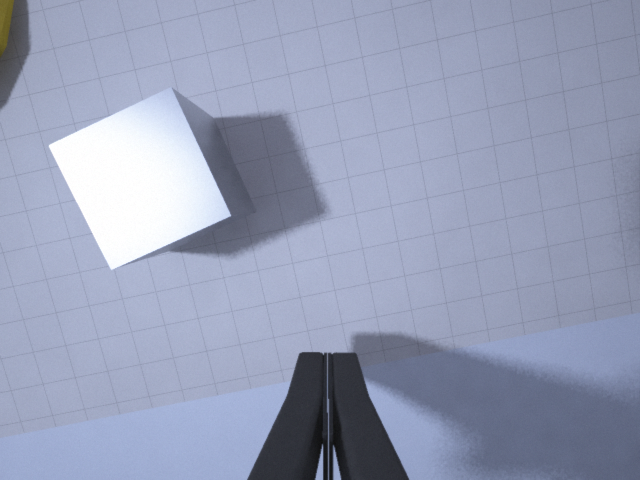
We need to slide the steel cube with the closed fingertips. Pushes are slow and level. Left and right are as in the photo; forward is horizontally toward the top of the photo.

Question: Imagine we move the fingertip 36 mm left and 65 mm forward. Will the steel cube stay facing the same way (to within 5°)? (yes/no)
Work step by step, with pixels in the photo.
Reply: The push goes from (327, 375) to (227, 199).
In the photo, it goes mostly up.
The center of mass is at (169, 183). Projected to the push's height, it's at (162, 183).
The push's line passes right of the center of mass.
Pushing up, right of the center of mass, turns it counterclockwise.
Answer: no
